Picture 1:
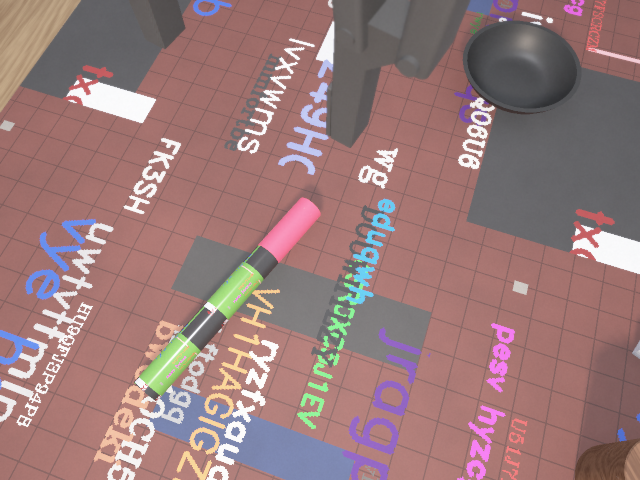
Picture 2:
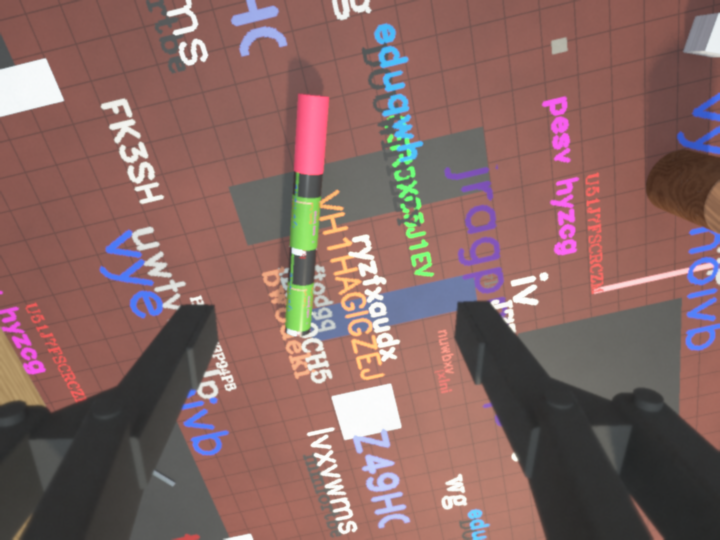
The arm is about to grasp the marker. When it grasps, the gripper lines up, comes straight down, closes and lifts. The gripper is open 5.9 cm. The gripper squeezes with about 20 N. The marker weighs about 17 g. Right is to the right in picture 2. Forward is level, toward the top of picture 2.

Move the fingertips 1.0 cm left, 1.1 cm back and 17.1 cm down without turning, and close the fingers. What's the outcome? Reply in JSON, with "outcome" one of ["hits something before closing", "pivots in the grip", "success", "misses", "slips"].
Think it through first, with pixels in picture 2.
Open fingertips: (267, 199) and (370, 198)
Their height above the table: 0.5 cm
Way in: clear.
The fingers overlap it by 1.1 cm from their tips.
Width at the pads: 1.7 cm
Once gripped, the pads press on it about 5° from head-on.
Weight: about 17 g
Center of mass: (305, 222), 1.3 cm horizontally from the middle of where it's gripped
The pads can hold that.
Answer: {"outcome": "success"}
